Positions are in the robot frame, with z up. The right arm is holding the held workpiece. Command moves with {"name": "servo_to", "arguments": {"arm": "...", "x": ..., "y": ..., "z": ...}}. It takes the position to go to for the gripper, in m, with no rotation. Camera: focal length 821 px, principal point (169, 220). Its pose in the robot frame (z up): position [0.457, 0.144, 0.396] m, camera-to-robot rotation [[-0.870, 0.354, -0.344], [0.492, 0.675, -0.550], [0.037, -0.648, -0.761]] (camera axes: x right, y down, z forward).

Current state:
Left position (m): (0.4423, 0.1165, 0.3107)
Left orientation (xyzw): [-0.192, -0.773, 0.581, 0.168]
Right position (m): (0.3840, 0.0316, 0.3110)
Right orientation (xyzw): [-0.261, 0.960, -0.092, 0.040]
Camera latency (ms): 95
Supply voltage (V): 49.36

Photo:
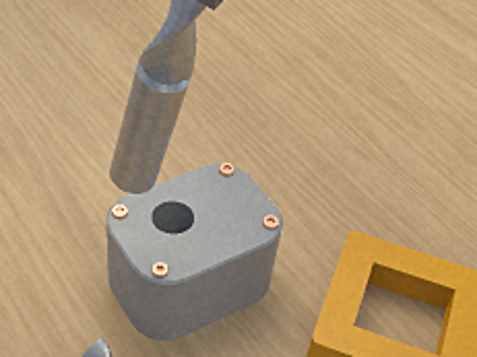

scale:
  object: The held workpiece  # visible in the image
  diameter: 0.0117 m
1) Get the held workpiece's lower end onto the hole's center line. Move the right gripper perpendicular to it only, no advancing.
{"name": "servo_to", "arguments": {"arm": "right", "x": 0.3701, "y": 0.0295, "z": 0.3110}}
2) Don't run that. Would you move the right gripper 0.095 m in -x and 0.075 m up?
{"name": "servo_to", "arguments": {"arm": "right", "x": 0.2890, "y": 0.0316, "z": 0.3860}}
